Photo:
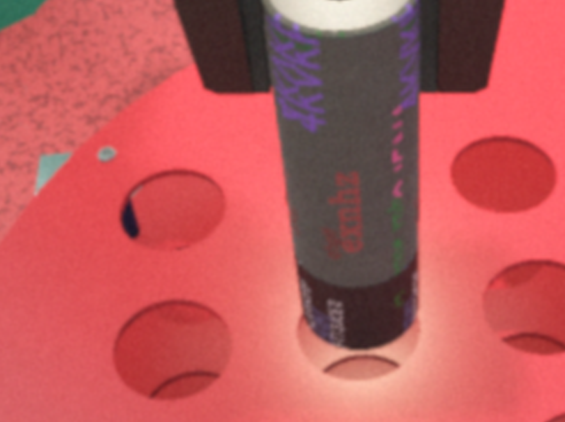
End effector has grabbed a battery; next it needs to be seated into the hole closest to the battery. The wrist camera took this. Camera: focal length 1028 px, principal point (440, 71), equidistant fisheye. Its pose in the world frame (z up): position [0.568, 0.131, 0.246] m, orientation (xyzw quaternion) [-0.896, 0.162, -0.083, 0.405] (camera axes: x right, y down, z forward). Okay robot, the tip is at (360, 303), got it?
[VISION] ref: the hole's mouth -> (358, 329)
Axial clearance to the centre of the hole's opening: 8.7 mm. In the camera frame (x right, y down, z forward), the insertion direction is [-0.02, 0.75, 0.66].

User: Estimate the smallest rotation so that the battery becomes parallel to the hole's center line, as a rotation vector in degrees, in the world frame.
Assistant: [0, 0, 0]
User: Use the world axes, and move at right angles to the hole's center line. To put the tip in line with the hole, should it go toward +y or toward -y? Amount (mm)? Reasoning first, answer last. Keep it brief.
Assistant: Move to the right ≈ -0.7 mm, along [0.97, -0.25, 0.00]
Move further from the camera ≈ 0.4 mm, along [0.25, 0.97, 0.00]
y: -0.7 × -0.25 + 0.4 × 0.97 = 0.6 mm
Answer: +y, 0.6 mm
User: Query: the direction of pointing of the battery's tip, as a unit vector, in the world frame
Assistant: [0.00, 0.00, -1.00]
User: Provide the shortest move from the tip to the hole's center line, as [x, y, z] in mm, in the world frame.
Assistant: [-0.6, 0.5, 0.0]
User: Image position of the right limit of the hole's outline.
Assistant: (419, 324)
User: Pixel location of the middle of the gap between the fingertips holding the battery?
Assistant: (345, 86)
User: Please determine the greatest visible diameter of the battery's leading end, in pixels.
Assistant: 117 px
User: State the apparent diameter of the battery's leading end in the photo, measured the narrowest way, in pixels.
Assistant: 94 px
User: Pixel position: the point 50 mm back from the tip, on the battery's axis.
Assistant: (346, 97)
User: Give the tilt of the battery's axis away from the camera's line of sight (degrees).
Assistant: 36°
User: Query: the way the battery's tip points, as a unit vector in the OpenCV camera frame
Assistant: [-0.02, 0.75, 0.66]
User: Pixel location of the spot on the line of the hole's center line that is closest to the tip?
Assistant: (356, 302)
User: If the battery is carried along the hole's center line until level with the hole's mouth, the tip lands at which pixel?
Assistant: (362, 330)
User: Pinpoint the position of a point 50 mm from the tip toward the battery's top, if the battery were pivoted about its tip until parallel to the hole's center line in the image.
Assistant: (346, 97)
